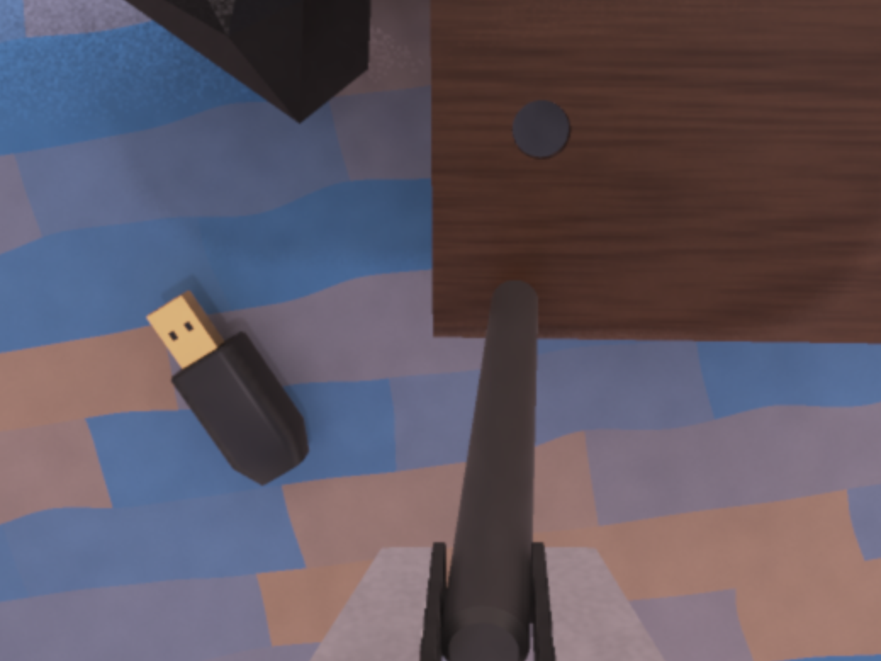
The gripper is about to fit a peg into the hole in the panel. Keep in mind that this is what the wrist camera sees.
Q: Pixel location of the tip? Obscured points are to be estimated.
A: [515, 300]

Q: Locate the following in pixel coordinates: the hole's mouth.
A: [541, 130]

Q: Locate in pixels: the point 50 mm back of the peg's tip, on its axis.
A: [499, 474]

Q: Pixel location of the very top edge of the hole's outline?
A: [541, 100]

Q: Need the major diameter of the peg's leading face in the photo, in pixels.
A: 35 px

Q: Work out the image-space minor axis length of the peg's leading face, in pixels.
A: 33 px

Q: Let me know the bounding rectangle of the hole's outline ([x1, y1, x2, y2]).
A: [512, 100, 570, 159]

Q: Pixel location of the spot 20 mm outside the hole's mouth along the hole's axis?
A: [545, 136]

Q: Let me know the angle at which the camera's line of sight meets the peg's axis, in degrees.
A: 21°

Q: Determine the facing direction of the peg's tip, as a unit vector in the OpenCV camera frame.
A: [0.05, -0.36, 0.93]

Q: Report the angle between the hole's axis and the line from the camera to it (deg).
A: 3°

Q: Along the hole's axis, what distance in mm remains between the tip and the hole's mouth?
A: Can't tell exactly from nearly end-on: probably 0 to 15 mm. A side view would settle it.

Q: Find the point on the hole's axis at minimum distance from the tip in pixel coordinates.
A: [542, 131]

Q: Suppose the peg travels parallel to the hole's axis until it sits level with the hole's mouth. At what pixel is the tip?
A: [515, 294]

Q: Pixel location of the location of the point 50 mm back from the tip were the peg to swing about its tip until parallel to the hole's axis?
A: [513, 408]

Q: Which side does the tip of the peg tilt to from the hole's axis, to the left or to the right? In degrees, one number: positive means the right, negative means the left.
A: 2

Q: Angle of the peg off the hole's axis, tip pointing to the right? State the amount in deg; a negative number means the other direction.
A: 2

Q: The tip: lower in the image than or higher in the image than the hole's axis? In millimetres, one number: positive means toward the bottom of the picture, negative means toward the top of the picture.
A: 25.7

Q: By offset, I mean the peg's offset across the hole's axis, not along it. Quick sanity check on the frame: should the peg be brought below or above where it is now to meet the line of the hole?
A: Above

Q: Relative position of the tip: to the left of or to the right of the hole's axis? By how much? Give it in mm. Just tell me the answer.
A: left, 3.9 mm

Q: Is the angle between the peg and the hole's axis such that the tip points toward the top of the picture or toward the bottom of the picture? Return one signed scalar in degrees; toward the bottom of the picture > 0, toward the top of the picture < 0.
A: -8

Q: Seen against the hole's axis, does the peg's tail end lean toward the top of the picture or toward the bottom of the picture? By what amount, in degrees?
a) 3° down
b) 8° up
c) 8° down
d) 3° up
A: c
